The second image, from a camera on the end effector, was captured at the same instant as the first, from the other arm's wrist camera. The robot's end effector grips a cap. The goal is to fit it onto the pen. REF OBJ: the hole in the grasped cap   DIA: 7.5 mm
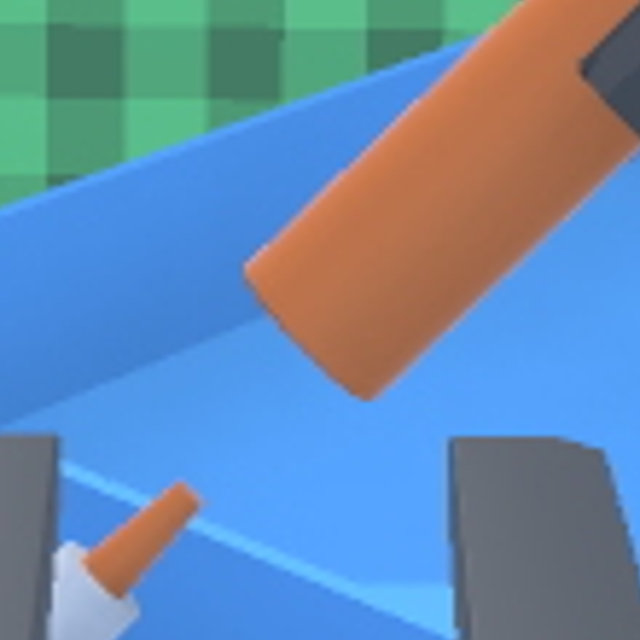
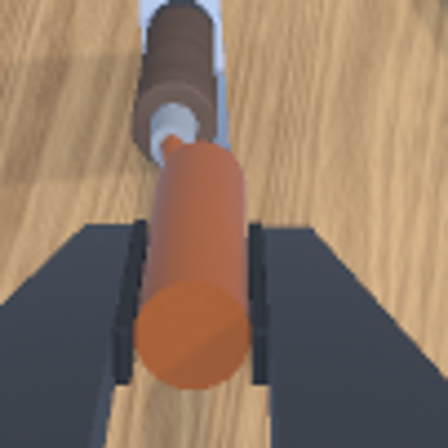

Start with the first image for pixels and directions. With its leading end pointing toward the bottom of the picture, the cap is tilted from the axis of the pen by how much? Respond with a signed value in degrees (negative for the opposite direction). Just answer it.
-0.7

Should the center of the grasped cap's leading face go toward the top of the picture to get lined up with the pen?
No

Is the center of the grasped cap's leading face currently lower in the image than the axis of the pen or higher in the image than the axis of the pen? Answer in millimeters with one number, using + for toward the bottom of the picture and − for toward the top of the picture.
-1.8

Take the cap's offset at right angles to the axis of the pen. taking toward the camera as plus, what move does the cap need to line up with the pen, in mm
+3.7 mm

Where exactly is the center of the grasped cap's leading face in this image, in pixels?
(306, 336)

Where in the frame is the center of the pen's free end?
(190, 492)

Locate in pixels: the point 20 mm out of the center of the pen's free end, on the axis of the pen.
(435, 254)

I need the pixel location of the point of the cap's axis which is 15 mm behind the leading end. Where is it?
(489, 161)

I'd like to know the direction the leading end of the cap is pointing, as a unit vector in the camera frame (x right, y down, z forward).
[-0.72, 0.69, 0.11]

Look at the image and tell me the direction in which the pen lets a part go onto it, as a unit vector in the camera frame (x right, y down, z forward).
[-0.71, 0.70, 0.10]

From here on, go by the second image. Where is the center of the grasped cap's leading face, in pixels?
(201, 183)

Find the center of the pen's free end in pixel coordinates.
(171, 161)

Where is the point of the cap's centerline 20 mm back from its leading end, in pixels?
(198, 236)

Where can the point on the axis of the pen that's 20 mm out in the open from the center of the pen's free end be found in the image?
(167, 208)

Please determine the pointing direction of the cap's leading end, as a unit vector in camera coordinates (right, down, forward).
[0.01, -0.29, 0.96]

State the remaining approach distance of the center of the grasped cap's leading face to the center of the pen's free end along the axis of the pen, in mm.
10.8 mm

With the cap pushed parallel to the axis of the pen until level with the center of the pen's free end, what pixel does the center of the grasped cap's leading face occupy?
(201, 159)

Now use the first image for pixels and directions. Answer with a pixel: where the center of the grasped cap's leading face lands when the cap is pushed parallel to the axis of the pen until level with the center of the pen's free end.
(177, 462)

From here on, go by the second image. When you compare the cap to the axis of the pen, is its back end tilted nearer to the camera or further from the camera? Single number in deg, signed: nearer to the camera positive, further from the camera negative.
-0.4
